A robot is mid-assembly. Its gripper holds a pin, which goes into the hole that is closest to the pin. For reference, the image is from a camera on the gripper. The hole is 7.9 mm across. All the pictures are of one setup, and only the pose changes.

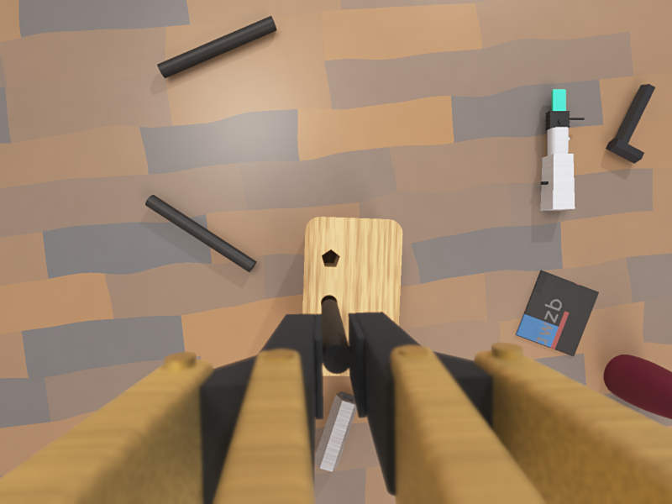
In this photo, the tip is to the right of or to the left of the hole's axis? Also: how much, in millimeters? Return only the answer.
0.0 mm

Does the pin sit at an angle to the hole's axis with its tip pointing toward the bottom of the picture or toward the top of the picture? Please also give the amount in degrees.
0°

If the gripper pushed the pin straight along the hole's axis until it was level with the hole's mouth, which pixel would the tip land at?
(329, 303)

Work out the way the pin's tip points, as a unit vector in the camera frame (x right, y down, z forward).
[-0.04, -0.04, 1.00]

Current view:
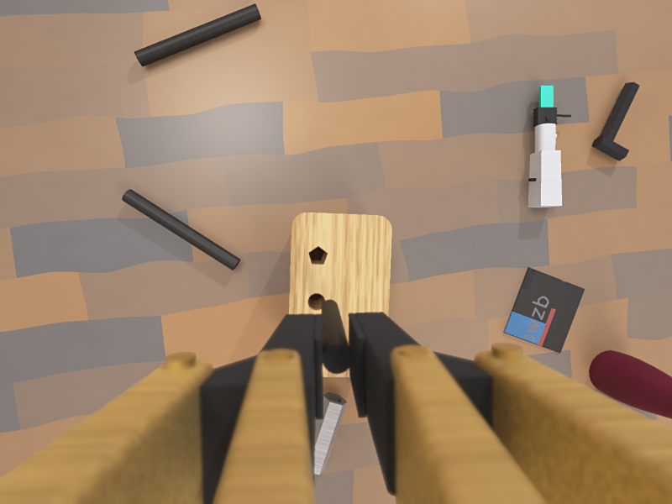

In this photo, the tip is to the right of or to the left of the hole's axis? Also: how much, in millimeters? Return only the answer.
right, 5.6 mm

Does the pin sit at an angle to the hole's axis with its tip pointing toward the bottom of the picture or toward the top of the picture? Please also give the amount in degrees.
0°

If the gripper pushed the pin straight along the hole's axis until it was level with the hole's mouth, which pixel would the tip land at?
(328, 305)

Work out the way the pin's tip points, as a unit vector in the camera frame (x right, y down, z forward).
[-0.04, -0.04, 1.00]

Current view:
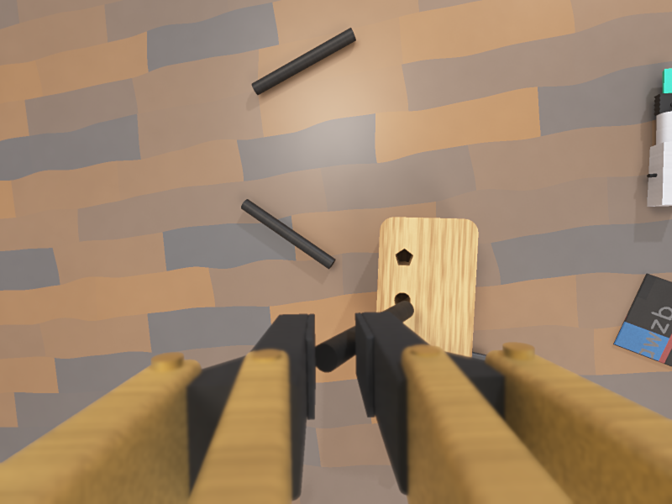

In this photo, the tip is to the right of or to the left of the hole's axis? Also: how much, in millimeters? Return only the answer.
right, 1.4 mm

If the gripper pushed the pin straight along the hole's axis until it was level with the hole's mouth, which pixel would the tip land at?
(405, 299)

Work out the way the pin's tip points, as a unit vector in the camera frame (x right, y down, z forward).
[0.47, -0.04, 0.88]
